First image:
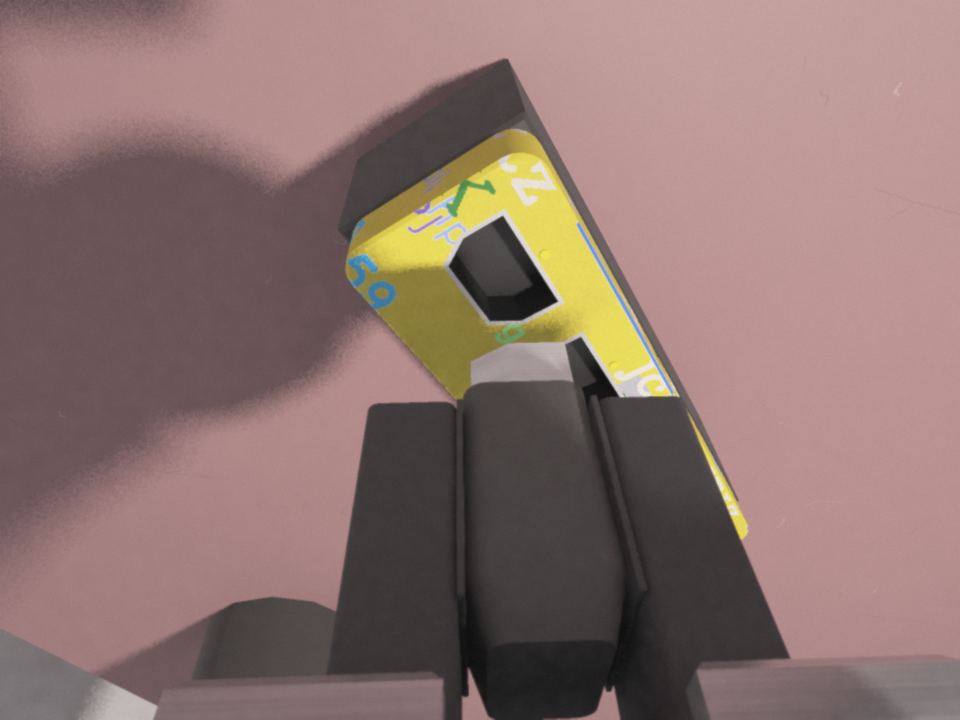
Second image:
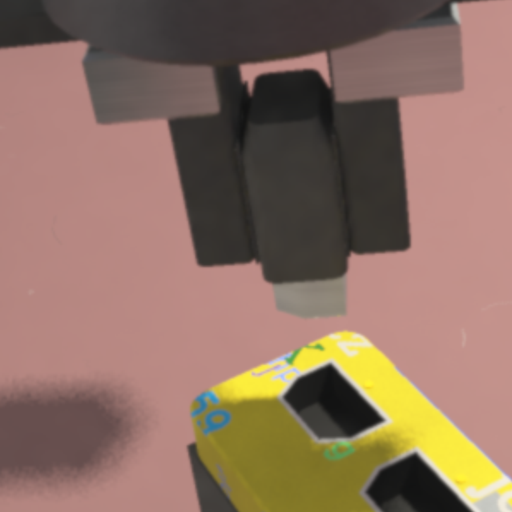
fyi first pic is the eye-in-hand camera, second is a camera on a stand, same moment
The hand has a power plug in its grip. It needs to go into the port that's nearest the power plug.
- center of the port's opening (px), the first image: (500, 278)
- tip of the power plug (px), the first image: (514, 397)
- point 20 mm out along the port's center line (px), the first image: (509, 339)
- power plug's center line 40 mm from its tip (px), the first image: (543, 657)
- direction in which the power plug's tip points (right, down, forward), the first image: [-0.03, -0.64, 0.76]
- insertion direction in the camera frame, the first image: [-0.05, -0.64, 0.77]
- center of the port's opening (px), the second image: (329, 404)
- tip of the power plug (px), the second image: (312, 283)
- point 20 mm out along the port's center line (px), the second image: (320, 331)
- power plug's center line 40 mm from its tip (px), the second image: (287, 108)
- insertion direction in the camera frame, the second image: [0.11, 0.84, 0.53]
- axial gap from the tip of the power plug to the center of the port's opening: 33.1 mm
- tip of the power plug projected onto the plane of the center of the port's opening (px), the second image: (328, 408)
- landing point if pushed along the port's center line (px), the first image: (499, 283)
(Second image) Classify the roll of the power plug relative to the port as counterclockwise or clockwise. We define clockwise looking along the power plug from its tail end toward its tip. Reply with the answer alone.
clockwise
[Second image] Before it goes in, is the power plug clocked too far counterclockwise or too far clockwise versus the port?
clockwise
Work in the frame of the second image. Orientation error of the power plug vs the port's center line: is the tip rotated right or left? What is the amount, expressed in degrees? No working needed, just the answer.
right, 1°
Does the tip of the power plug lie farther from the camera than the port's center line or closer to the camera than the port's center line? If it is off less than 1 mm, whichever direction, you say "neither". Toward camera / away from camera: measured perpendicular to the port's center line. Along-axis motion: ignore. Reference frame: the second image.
closer
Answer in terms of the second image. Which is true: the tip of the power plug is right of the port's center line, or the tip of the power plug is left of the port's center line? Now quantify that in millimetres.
left, 0.4 mm
